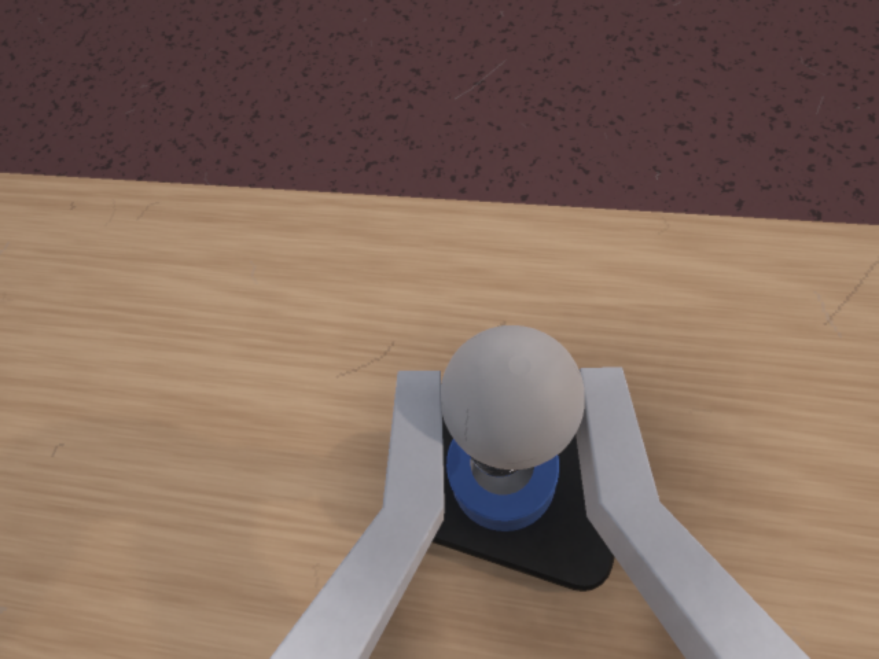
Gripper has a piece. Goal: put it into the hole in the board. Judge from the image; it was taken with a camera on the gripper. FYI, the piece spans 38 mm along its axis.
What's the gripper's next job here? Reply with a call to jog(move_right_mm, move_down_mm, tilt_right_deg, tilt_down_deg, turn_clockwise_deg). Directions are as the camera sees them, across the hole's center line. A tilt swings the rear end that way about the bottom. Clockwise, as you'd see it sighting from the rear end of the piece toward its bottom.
jog(0.7, 0.7, -6, 3, 0)

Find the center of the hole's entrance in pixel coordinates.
(502, 462)

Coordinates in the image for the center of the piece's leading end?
(497, 449)

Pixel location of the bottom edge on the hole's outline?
(503, 494)

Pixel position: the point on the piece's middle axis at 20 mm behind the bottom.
(507, 410)

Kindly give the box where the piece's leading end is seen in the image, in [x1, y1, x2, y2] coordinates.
[469, 422, 526, 477]

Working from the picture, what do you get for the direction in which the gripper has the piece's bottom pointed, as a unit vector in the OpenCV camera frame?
[-0.01, 0.49, 0.87]

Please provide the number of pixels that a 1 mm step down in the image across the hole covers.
4.7

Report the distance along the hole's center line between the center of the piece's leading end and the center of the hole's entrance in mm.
Can't tell exactly from nearly end-on: probably 0 to 12 mm. A look from the side would help.

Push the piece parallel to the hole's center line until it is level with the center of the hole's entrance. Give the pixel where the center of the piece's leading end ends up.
(498, 459)

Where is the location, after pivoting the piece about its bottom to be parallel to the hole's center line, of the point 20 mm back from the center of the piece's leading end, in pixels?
(494, 416)
